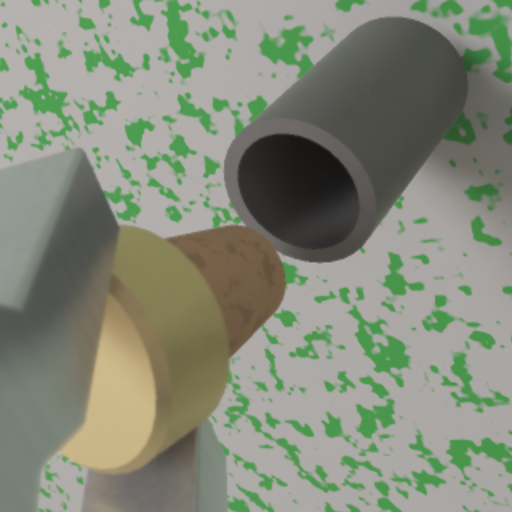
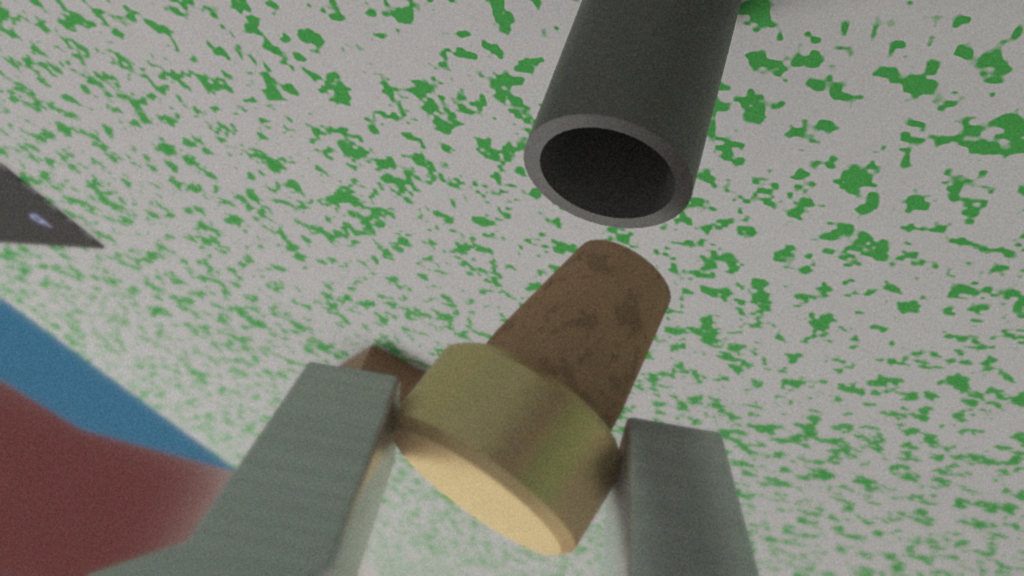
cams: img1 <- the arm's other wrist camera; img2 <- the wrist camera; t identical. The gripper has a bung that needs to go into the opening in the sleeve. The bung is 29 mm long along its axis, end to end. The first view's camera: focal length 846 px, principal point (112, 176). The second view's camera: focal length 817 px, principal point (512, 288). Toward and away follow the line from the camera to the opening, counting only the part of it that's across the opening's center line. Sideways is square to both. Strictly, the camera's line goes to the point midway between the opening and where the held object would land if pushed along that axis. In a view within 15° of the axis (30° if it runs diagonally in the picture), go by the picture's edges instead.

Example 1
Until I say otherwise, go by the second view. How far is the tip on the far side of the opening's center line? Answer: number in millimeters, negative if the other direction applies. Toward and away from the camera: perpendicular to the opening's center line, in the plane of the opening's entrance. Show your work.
The second view: tip at (623, 276), opening at (606, 175)
The first view: tip at (241, 273), opening at (295, 192)
Let g be the gap along the axis, d the offset away from the second view's camera, and s the offset to the right in the second view
s ≈ 5.2 mm
In the second view it looks 10.1 mm out along the axis: 0.8 g + 0.61 d - 0.02 s = 10.1
In the first view it looks 1.6 mm across the axis (right is positive): -0.68 d + 0.73 s = 1.6
Solving: g = 10.3 mm, d = 3.2 mm
Answer: 3.2
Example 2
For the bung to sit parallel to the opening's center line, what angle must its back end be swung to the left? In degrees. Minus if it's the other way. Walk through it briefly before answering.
Tip at (623, 276)
20 mm back along its center line: (526, 418)
If it were straight, that would be at (576, 441)
The difference has a component of 54.7 px to the left
At about 9.92 px/mm, that's 54.7 / 9.92 = 5.5 mm
Its back end leans asin(5.5 / 20) = 16° that way, so its tip points to the right
Answer: -16
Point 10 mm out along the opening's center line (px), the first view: (257, 235)
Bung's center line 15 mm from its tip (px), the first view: (164, 315)
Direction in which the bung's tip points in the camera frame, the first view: [0.65, -0.21, 0.73]
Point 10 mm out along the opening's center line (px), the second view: (583, 246)
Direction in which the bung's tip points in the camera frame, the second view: [0.55, -0.73, 0.41]
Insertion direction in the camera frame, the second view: [0.30, -0.83, 0.47]
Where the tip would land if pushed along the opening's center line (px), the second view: (644, 204)
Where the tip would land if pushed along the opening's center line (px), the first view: (281, 228)
